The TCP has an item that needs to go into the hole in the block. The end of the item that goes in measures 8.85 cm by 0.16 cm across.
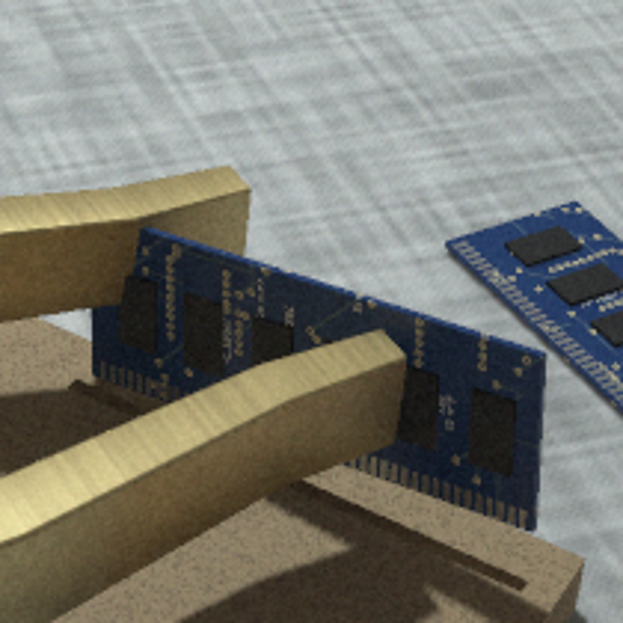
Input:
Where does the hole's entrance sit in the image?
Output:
(288, 480)
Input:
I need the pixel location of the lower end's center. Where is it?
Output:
(303, 448)
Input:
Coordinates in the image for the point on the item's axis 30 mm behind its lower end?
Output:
(305, 299)
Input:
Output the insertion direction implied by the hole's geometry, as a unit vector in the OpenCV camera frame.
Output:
[-0.04, 0.87, 0.50]
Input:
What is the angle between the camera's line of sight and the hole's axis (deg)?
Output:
49 degrees
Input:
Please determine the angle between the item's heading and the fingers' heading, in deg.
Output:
90 degrees
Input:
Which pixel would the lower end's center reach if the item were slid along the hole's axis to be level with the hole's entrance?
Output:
(299, 477)
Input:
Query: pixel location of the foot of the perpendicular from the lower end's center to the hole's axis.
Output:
(291, 451)
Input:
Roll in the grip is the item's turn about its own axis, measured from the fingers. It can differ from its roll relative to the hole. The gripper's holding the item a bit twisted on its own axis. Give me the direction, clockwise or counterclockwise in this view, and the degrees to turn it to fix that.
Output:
Clockwise, 28°
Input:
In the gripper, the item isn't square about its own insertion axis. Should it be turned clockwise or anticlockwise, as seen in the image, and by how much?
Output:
clockwise, 28°
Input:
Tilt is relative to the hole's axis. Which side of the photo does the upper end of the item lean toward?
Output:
The left.
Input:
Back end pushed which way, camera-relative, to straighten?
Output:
Toward the camera.
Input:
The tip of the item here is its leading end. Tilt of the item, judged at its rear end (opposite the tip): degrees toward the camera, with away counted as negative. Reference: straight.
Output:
-7°
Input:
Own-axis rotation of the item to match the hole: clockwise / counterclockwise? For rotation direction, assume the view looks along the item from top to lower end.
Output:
Counterclockwise
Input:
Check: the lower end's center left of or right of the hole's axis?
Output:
Right
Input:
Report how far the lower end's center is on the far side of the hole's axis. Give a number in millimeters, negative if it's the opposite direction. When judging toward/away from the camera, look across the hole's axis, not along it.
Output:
1
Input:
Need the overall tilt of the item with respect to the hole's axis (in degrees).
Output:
9 degrees
